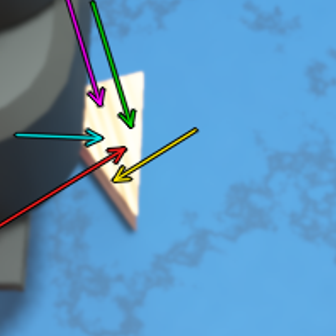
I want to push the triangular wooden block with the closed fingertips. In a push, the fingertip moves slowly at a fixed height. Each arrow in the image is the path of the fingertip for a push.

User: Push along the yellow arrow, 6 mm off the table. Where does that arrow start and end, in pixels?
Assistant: From [195, 130] to [114, 180]

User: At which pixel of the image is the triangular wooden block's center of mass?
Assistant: [109, 136]

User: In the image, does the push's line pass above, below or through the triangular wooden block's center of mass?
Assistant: Below it

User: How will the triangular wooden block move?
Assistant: It slides, and turns clockwise by about 30° (seen from above).
